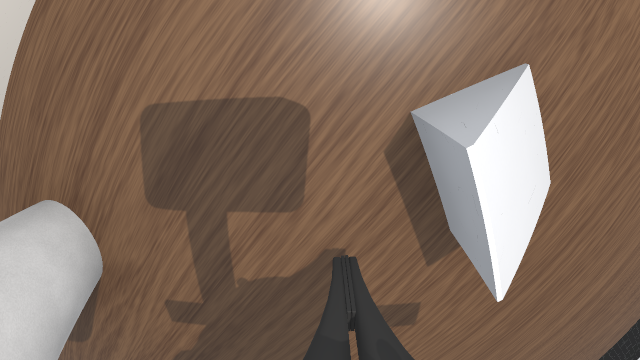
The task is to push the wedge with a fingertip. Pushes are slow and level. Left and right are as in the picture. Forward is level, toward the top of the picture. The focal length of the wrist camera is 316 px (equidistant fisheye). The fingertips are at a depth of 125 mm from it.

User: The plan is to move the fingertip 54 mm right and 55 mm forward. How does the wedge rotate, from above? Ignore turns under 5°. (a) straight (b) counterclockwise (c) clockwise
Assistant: c
